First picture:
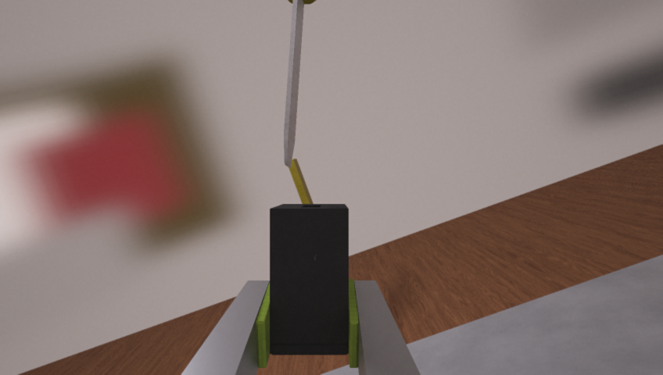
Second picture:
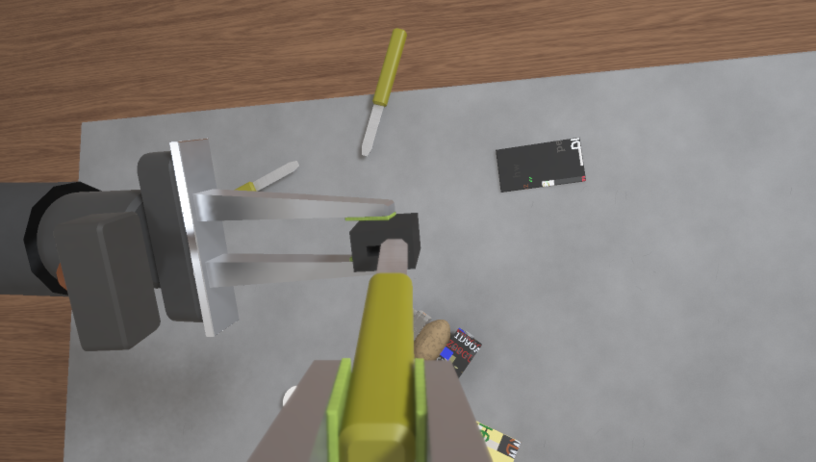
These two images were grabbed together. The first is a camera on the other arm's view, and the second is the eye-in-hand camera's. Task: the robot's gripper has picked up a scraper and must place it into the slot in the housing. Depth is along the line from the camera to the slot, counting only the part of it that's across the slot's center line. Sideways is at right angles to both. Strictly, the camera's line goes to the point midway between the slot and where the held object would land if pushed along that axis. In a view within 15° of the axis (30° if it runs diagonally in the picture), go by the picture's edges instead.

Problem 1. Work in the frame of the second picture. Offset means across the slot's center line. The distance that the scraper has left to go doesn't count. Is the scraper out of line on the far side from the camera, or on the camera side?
On the camera side, 10.3 mm.

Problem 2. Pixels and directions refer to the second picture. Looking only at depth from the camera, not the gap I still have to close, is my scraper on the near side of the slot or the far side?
It's on the near side.

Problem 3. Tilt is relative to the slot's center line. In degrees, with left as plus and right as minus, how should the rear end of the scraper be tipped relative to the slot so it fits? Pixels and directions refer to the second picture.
+6.1°

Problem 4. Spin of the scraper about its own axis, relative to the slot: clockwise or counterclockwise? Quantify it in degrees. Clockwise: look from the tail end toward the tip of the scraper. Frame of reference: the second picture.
Clockwise, 5.3 degrees

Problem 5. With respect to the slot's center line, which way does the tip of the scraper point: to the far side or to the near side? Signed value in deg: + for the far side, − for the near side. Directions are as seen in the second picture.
-0.2

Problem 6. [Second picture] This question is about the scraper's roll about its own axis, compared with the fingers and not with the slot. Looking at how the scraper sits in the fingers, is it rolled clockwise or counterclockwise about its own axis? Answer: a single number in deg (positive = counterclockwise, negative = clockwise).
0.0
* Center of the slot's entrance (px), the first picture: (311, 205)
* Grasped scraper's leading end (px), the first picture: (287, 165)
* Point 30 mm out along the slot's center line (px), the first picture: (311, 95)
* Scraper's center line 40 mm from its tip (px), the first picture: (296, 33)
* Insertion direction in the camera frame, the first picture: [0.00, 1.00, 0.00]
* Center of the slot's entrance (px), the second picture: (382, 250)
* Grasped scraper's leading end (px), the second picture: (394, 239)
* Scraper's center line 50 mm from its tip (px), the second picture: (390, 285)
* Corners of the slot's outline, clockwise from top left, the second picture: (366, 246), (397, 244), (398, 254), (367, 256)
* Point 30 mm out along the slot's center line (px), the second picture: (371, 271)
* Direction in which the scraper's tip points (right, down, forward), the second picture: [0.00, -0.28, 0.96]
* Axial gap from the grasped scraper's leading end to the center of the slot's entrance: 1.13 cm
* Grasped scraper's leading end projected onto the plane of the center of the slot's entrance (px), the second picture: (397, 233)
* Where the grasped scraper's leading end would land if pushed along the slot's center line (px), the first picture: (287, 204)

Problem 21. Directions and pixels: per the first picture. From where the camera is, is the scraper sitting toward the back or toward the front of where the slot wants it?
back

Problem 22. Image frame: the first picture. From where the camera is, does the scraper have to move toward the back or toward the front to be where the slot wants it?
front
